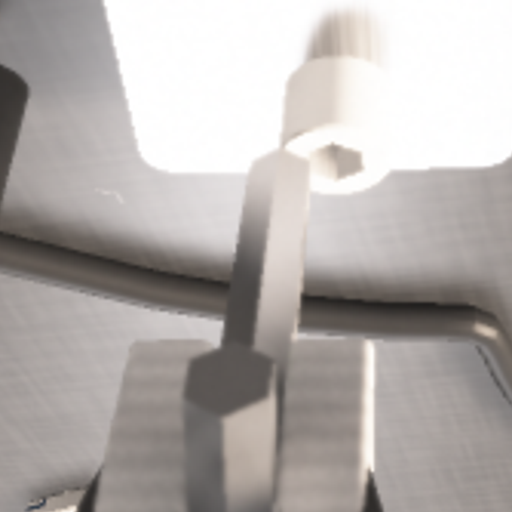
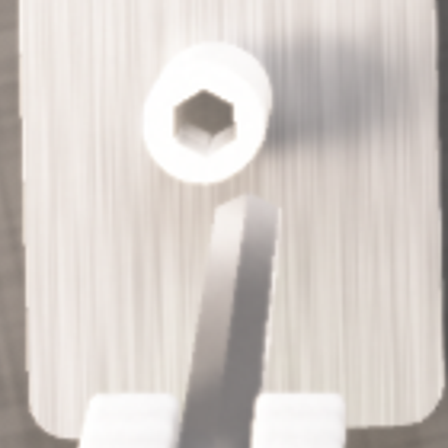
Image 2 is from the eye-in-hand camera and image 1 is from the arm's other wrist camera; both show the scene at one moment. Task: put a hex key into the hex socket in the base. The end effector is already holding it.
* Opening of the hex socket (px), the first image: [334, 162]
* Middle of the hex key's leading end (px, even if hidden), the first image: [280, 172]
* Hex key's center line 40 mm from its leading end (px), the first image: [245, 450]
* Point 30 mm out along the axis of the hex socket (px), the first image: [322, 399]
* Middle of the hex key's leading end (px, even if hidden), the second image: [248, 219]
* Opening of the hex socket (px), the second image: [204, 123]
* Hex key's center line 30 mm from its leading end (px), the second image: [222, 422]
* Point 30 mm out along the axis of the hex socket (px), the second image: [171, 204]
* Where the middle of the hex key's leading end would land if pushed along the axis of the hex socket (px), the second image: [253, 199]
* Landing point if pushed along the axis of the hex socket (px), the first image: [285, 119]
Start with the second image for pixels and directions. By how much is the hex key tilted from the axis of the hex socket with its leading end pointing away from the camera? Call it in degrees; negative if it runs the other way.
-18
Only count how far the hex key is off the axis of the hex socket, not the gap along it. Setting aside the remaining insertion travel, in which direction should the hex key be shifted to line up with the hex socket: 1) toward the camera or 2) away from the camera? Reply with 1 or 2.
1
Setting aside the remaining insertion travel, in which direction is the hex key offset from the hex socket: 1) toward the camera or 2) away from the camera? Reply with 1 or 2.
2
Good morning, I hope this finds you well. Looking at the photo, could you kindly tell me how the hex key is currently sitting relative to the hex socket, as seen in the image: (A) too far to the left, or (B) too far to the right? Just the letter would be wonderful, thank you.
B
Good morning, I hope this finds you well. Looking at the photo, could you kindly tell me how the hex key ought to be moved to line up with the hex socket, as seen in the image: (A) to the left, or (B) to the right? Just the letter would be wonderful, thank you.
A
